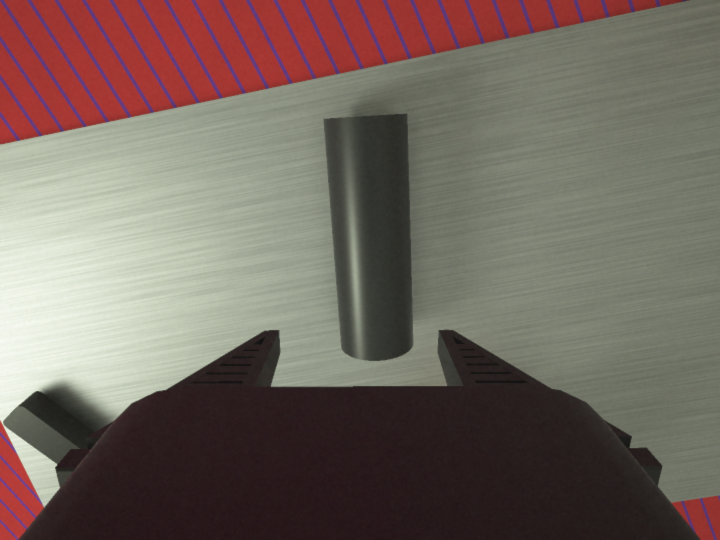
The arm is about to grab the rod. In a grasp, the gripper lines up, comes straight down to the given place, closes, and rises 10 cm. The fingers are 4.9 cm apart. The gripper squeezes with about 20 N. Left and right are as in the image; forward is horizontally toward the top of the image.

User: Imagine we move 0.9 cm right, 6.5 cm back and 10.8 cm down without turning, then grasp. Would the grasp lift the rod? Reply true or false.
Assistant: false

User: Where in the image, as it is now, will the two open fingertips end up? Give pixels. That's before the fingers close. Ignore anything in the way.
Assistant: (331, 359) and (418, 359)
